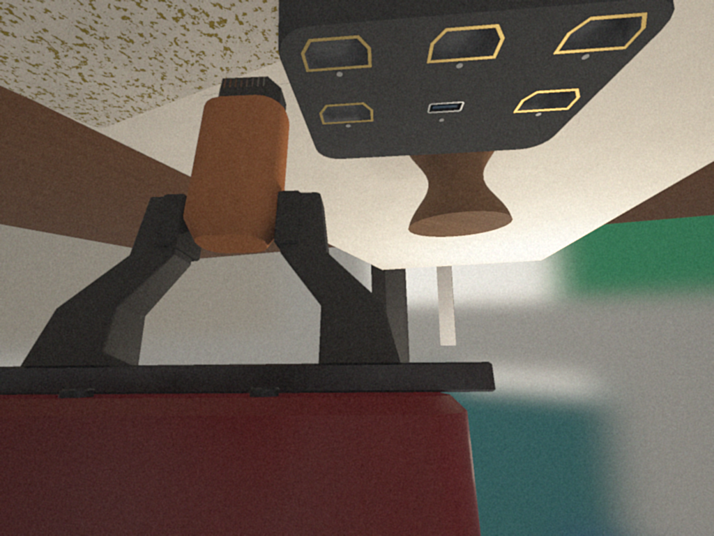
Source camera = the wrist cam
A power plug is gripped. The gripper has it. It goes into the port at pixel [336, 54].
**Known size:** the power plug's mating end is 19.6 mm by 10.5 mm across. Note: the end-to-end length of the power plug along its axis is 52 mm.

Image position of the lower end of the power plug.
(251, 91)

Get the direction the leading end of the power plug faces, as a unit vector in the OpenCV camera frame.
[-0.01, -0.95, 0.32]

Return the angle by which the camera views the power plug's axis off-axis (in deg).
45

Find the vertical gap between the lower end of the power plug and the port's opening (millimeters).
11.0

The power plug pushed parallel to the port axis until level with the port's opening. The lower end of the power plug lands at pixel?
(252, 59)

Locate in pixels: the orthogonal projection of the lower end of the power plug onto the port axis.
(336, 86)

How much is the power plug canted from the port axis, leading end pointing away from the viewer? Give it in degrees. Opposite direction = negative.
11

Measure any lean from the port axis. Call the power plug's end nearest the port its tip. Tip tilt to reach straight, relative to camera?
11° toward the camera.

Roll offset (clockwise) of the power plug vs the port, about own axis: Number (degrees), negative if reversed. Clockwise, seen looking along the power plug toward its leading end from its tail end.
2

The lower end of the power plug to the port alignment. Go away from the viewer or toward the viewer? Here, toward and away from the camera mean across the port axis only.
Toward

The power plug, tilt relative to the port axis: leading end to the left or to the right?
Right

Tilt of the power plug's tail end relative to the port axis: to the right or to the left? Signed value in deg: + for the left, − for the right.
3

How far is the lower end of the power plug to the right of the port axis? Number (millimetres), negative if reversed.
-26.1
